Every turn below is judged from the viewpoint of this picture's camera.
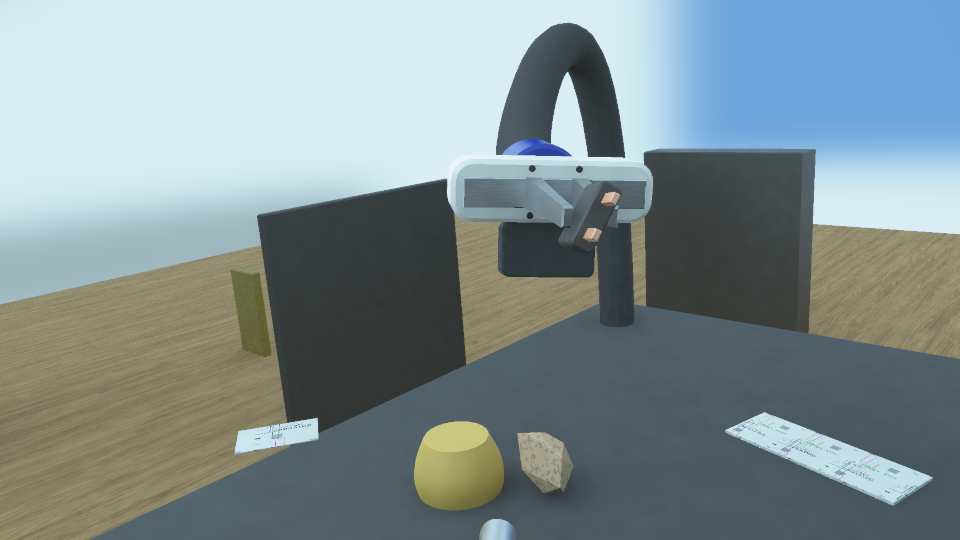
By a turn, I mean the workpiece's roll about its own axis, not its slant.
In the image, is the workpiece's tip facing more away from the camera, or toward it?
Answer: toward
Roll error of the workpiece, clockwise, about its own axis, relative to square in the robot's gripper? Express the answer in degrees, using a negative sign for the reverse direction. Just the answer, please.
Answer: +27.0
